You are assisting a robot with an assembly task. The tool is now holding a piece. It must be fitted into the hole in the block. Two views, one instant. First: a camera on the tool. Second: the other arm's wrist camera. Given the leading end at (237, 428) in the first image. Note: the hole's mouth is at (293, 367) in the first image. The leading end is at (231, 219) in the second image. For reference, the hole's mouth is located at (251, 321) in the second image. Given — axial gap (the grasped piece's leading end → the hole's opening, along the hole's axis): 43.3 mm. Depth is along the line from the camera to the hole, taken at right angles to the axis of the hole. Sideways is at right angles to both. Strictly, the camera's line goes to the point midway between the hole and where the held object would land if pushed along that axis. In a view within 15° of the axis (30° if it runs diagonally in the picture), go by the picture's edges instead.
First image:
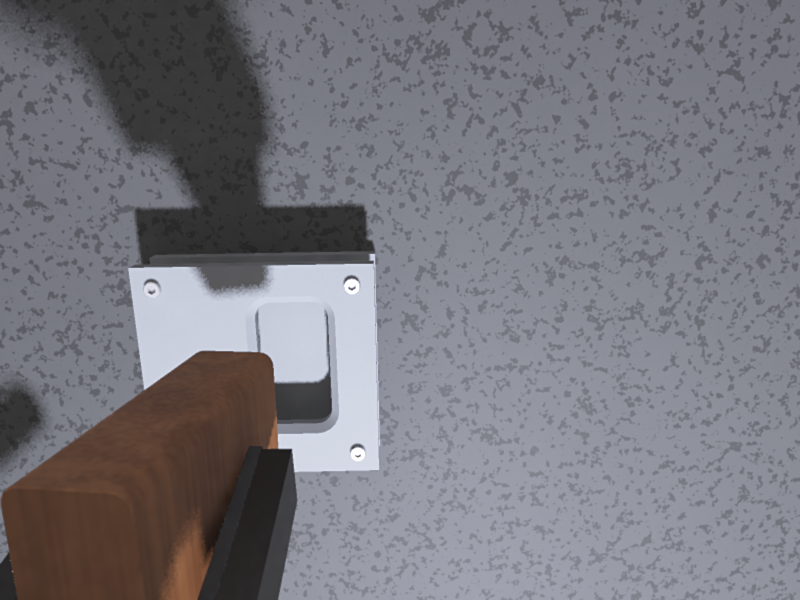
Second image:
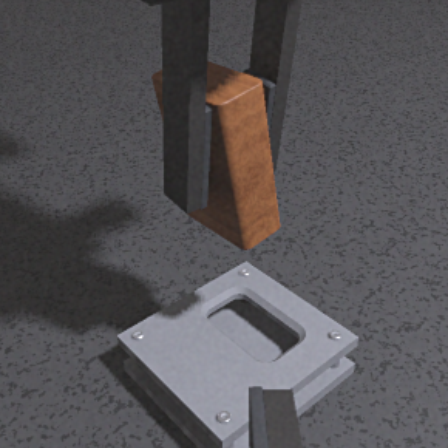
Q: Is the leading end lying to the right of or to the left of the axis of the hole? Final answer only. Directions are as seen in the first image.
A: left
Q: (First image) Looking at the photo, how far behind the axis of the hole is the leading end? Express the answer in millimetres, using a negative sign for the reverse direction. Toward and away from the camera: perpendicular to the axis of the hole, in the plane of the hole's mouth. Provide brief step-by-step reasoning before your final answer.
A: The first image: leading end at (237, 428), hole at (293, 367)
The second image: leading end at (231, 219), hole at (251, 321)
Let g be the gap along the axis, d the offset away from the first image's camera, and s the offset to the right in the first image
s ≈ -5.0 mm
In the first image it looks 14.4 mm out along the axis: 0.39 g + 0.92 d + 0.04 s = 14.4
In the second image it looks 31.8 mm out along the axis: 0.72 g - 0.68 d + 0.17 s = 31.8
Solving: g = 43.1 mm, d = -2.4 mm
Answer: -2.4
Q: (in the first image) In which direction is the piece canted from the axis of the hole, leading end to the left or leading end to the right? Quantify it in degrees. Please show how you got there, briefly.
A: Leading end at (237, 428)
30 mm back along its center line: (157, 522)
If it were straight, that would be at (184, 527)
The difference has a component of 27.2 px to the left
At about 7.3 px/mm, that's 27.2 / 7.3 = 3.7 mm
Its rear end leans asin(3.7 / 30) = 7° that way, so its leading end points to the right
Answer: right, 7°
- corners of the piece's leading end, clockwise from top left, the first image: (191, 349), (273, 351), (282, 503), (205, 499)
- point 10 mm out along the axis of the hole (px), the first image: (286, 382)
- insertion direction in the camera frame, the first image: [-0.01, -0.25, 0.97]
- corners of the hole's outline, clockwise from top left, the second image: (201, 310), (239, 286), (305, 333), (265, 362)
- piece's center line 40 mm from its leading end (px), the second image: (209, 102)
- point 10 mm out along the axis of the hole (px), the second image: (251, 300)
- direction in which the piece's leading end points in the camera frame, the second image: [0.15, 0.75, 0.65]
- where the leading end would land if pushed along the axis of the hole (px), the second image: (236, 319)
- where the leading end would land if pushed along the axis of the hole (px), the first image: (279, 351)
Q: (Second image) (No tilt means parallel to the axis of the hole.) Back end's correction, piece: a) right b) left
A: a
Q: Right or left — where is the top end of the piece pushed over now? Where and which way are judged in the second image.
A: It is pushed over to the left.
